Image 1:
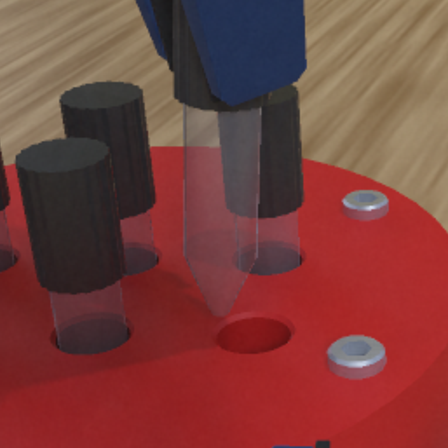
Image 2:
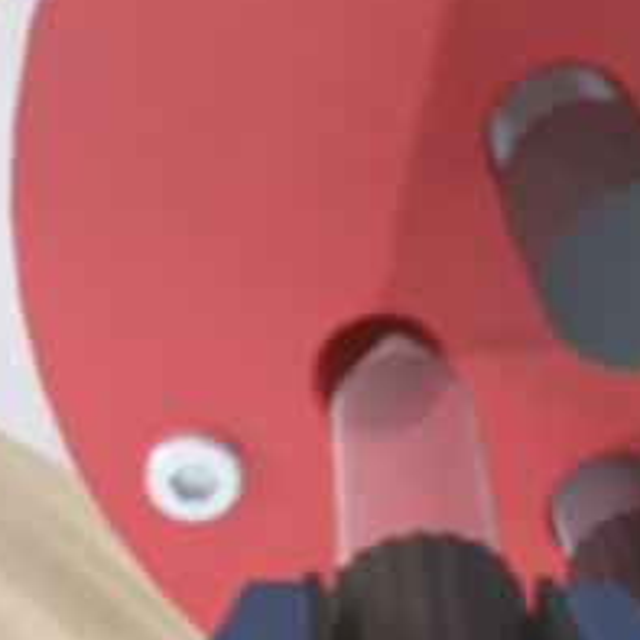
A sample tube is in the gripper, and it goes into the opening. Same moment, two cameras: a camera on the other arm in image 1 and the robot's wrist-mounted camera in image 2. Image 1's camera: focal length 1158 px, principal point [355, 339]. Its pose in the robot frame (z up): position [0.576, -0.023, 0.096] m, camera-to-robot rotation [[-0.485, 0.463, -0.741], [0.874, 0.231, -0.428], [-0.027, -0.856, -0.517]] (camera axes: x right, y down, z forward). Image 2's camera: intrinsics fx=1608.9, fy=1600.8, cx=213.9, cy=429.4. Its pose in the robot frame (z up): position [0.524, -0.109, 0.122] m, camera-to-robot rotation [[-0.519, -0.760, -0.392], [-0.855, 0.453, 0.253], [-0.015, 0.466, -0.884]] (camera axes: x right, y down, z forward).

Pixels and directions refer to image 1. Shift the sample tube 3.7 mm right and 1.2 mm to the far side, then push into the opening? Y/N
No. Tilt the sample tube's back end 6° left, pivoting on its tip. Then make that move, and push it straight in.
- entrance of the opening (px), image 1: [253, 332]
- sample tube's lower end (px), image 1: [219, 312]
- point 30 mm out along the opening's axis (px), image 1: [233, 89]
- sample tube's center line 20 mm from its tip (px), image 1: [221, 149]
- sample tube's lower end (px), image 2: [395, 349]
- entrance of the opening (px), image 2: [383, 378]
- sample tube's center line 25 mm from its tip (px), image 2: [422, 599]
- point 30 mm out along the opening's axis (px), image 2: [430, 639]
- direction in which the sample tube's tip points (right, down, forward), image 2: [0.04, -0.55, 0.84]
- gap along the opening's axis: 3.8 mm
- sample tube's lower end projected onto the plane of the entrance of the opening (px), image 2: [390, 325]
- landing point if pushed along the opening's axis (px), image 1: [222, 340]
